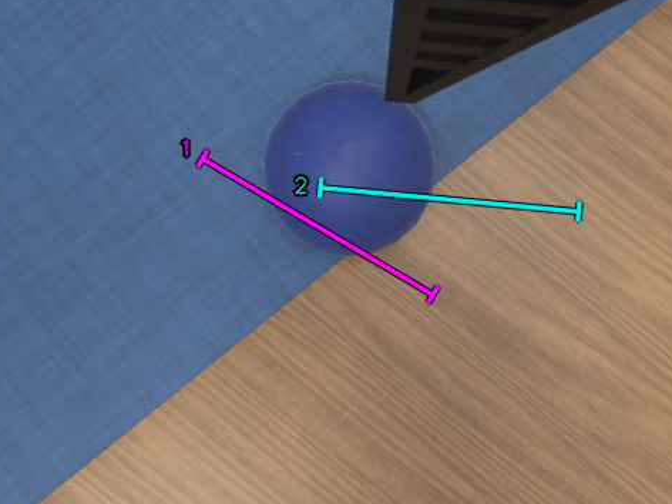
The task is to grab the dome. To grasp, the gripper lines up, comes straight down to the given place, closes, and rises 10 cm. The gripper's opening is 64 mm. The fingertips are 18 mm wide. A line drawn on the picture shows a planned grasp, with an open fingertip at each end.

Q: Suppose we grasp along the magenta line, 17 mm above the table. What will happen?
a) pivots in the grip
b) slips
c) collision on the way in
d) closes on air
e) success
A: b
